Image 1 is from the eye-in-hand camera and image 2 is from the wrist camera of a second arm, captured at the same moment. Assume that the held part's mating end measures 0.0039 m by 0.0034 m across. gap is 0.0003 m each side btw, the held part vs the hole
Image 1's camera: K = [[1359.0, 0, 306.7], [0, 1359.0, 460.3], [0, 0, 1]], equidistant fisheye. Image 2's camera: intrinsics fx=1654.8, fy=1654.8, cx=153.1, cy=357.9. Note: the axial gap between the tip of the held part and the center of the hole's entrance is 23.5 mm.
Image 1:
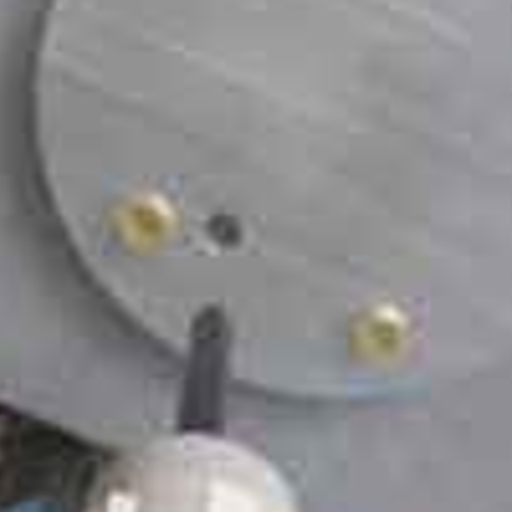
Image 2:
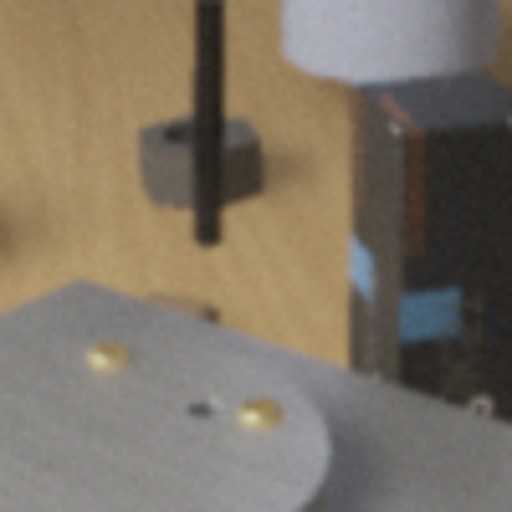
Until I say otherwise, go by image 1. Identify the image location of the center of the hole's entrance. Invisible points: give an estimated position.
[220, 231]
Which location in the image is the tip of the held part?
[211, 322]
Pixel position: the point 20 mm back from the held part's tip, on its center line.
[201, 423]
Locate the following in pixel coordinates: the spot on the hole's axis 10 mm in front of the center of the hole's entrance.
[219, 261]
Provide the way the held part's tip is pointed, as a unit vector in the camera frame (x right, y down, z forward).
[-0.02, -0.48, 0.88]
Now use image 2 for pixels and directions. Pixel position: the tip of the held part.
[207, 243]
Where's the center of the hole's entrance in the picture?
[205, 408]
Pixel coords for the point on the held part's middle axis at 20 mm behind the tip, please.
[208, 92]
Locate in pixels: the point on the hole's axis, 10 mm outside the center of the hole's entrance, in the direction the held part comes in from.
[203, 341]
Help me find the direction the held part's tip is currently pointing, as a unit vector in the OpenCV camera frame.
[0.01, 0.91, 0.41]
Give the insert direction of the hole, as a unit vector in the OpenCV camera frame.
[0.04, 0.90, 0.44]
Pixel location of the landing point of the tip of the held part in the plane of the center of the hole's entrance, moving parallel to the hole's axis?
[212, 404]
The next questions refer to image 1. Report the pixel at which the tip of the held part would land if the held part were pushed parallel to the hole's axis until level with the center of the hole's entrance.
[214, 244]
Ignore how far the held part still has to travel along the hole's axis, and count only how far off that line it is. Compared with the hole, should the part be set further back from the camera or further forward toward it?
Further forward
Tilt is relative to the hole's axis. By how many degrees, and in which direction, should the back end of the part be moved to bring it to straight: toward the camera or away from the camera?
2°, toward the camera
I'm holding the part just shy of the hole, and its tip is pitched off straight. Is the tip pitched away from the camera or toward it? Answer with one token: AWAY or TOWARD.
TOWARD
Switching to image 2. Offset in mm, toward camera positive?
-1.2 mm
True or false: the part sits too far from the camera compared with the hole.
True
